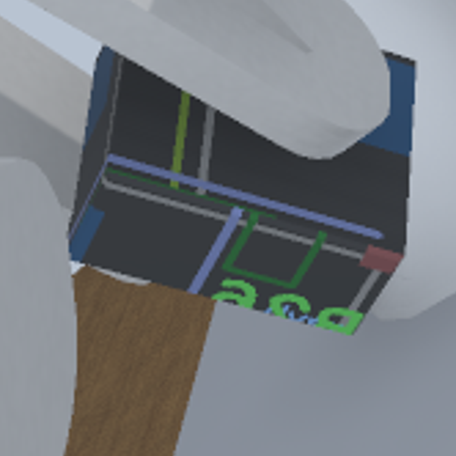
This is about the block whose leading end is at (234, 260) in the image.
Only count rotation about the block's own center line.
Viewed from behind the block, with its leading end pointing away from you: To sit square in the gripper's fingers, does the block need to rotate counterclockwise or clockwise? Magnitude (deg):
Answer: 21° counterclockwise
